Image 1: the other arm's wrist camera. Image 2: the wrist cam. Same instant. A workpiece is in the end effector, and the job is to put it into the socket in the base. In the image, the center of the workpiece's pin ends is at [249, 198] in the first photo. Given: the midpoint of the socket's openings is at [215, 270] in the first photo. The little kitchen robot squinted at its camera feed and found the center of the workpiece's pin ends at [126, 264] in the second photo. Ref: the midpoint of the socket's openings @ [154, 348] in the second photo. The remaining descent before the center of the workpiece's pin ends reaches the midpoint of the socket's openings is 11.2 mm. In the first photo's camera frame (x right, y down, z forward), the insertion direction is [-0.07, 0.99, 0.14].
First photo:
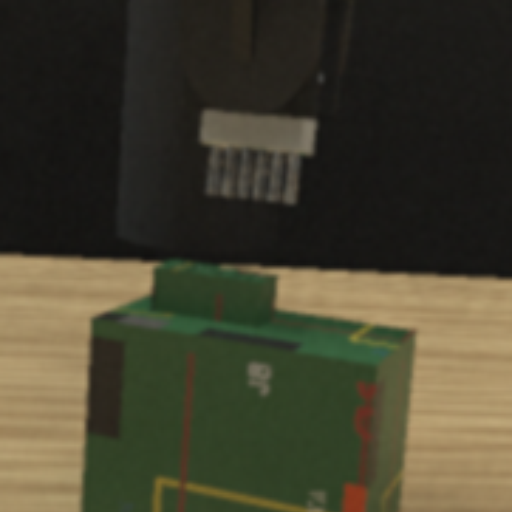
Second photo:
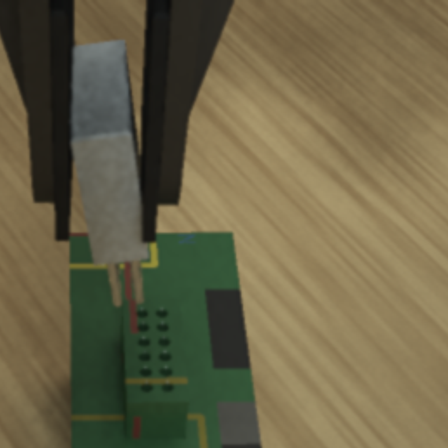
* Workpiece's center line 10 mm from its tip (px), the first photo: [257, 133]
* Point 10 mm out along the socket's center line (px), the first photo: [220, 206]
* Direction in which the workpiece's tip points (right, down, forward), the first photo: [-0.12, 0.99, 0.01]
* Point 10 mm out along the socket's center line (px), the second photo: [158, 291]
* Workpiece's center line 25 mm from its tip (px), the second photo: [98, 87]
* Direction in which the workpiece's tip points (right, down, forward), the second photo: [0.13, 0.60, 0.79]
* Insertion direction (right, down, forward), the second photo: [-0.01, 0.61, 0.79]
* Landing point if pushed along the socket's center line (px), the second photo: [124, 329]
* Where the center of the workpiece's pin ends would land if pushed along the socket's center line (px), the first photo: [244, 270]
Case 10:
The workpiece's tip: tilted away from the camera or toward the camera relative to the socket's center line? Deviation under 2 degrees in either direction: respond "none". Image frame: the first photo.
Toward
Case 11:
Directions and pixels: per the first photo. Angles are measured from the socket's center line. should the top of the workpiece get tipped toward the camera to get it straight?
yes
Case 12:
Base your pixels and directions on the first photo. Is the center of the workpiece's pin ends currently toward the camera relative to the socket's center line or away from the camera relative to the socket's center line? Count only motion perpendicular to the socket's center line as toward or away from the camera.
Away
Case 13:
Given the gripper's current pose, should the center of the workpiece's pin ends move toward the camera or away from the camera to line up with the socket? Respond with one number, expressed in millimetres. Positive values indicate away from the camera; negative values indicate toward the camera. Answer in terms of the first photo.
-2
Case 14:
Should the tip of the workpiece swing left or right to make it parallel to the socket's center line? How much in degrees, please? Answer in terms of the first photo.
Right, 3 degrees
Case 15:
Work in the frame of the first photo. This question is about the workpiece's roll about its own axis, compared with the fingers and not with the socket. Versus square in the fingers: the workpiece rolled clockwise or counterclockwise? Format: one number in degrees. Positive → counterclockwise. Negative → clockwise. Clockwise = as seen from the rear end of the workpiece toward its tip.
3
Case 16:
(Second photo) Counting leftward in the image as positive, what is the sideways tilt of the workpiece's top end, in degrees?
8°
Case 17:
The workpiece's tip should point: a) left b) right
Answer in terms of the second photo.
a
